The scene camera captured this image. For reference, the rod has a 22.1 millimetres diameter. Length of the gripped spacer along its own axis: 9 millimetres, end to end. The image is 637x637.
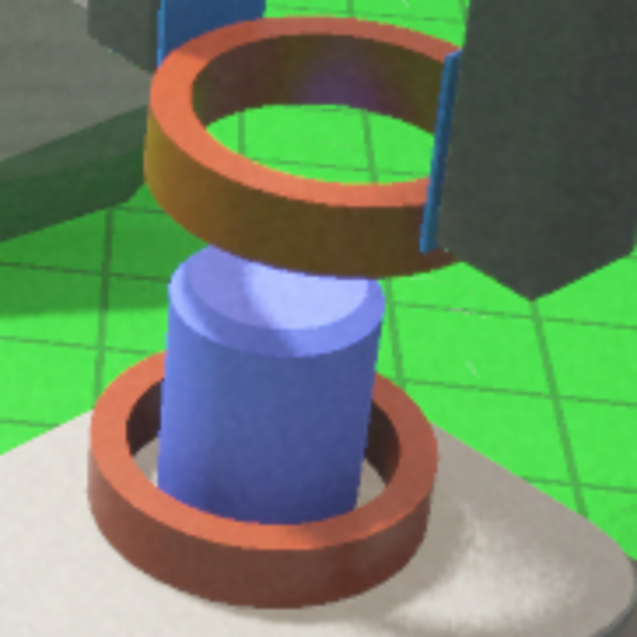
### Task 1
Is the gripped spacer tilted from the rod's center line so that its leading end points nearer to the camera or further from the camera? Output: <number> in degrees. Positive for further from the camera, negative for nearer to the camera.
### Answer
0

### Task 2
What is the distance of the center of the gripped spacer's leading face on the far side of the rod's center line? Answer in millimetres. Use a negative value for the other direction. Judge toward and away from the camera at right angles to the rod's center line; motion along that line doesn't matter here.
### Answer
+4.5

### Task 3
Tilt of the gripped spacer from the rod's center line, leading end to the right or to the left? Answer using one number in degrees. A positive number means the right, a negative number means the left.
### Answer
-2

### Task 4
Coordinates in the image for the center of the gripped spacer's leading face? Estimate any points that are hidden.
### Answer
[327, 177]

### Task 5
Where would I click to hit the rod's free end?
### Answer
[278, 279]

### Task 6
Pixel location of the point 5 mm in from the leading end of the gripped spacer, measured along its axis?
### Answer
[334, 135]

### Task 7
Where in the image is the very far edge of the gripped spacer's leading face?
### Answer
[336, 87]

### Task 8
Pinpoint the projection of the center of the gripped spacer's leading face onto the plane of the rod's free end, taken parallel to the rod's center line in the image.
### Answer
[317, 258]

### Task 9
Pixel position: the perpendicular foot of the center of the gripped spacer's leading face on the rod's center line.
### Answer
[286, 197]
